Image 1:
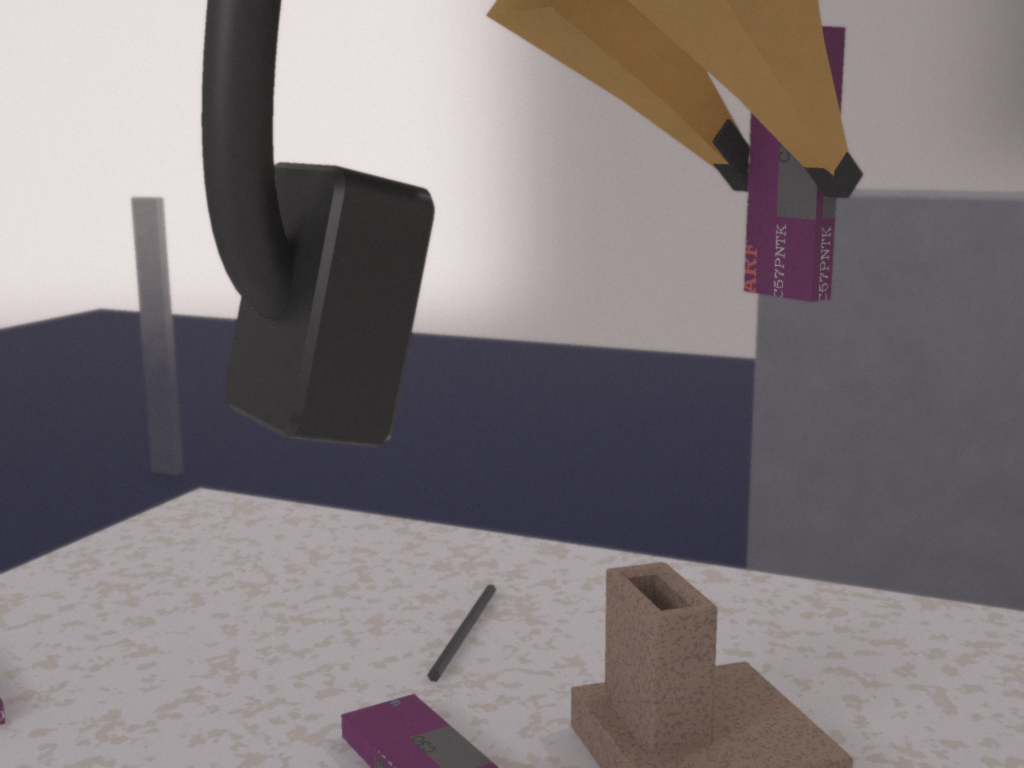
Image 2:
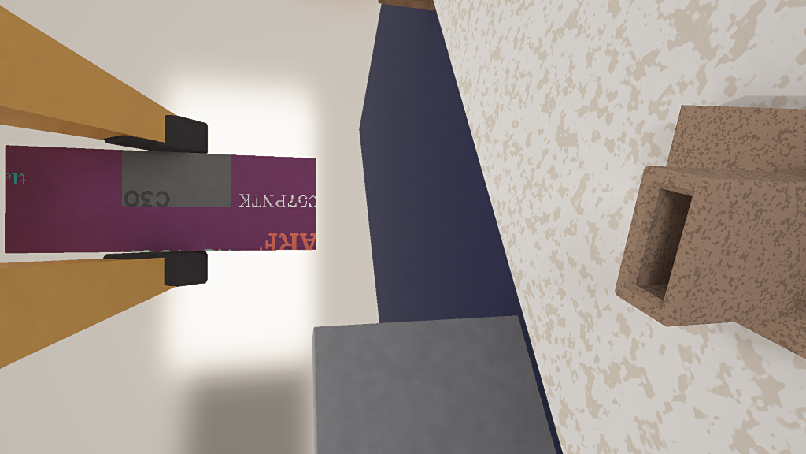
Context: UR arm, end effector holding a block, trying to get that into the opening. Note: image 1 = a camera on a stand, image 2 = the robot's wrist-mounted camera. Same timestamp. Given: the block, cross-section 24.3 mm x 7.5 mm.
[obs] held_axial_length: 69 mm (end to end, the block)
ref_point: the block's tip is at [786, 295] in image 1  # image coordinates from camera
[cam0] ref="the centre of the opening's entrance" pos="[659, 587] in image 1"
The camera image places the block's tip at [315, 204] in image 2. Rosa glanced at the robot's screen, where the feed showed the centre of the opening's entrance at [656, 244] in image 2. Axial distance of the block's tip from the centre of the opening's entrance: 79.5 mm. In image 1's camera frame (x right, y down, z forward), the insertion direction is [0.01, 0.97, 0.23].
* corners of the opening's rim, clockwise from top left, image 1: [626, 572], [656, 569], [694, 603], [663, 607]
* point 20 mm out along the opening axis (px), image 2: [585, 244]
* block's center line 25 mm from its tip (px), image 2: [217, 203]
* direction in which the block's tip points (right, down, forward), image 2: [0.97, 0.00, 0.25]
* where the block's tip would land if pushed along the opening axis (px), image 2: [569, 208]
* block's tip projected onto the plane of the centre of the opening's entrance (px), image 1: [773, 572]

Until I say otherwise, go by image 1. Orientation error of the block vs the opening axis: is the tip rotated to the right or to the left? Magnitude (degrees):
0°

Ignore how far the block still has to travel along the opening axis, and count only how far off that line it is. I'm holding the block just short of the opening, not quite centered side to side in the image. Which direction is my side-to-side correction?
Leftward.

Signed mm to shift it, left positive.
31 mm

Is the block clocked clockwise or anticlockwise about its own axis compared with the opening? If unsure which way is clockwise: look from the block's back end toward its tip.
anticlockwise

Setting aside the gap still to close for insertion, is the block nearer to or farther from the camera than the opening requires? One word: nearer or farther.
farther

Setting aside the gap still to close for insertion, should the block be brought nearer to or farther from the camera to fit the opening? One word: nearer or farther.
nearer
